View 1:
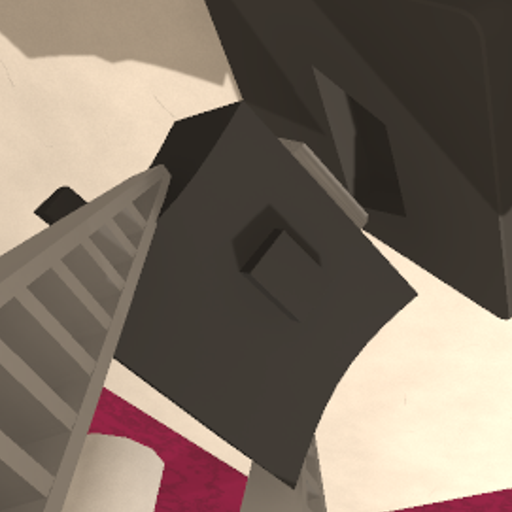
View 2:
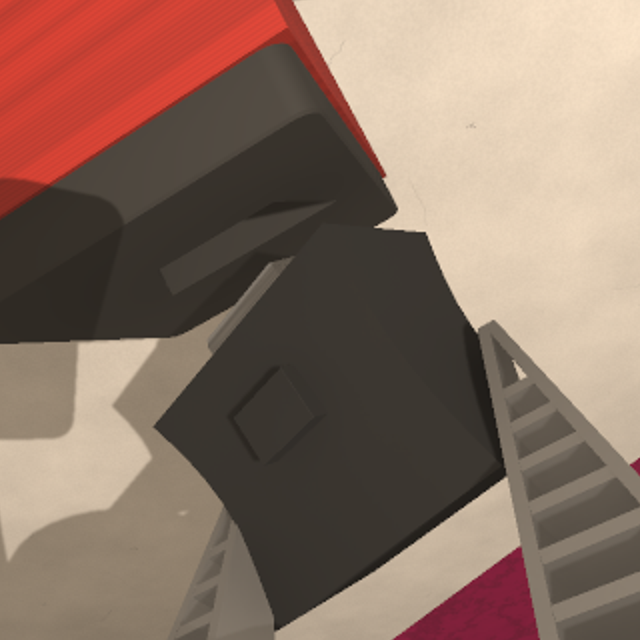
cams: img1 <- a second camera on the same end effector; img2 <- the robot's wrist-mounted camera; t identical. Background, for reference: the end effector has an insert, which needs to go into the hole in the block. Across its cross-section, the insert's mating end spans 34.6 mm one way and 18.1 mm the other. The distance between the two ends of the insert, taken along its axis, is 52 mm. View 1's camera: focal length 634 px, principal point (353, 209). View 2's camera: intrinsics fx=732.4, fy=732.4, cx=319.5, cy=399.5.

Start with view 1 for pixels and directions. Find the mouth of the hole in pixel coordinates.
(363, 156)
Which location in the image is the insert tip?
(315, 181)
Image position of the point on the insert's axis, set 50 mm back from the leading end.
(161, 377)
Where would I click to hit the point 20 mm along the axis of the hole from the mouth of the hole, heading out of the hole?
(292, 205)
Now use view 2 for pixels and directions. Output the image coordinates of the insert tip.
(267, 301)
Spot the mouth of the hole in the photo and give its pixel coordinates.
(234, 243)
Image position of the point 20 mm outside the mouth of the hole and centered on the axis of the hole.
(282, 338)
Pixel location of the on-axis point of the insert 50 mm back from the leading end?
(417, 520)
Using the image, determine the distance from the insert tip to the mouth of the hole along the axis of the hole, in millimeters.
12.1 mm
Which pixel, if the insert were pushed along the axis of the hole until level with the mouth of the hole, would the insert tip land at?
(239, 245)
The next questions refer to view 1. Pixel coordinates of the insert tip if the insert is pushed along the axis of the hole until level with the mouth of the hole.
(357, 153)
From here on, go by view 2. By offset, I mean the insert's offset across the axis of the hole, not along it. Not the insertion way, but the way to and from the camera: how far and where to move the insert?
2.3 mm closer to the camera
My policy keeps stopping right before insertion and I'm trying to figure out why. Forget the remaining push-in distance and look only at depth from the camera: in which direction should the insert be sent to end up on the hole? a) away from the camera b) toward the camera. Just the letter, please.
b
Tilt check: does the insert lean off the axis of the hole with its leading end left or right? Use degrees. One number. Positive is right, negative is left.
-7.2
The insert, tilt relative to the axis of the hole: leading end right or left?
left
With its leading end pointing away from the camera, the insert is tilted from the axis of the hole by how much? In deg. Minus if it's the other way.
+14.9
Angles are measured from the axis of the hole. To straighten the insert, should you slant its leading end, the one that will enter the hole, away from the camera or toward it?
toward
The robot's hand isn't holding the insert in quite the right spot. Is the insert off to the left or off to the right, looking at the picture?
It's off to the right.
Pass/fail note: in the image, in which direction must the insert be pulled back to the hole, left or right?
Left
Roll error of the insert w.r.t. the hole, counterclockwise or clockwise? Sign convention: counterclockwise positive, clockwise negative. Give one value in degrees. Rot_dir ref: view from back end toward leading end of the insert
+21.6
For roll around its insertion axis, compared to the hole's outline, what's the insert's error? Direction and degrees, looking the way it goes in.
Counterclockwise 21.6°
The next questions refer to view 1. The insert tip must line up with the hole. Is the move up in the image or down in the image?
down
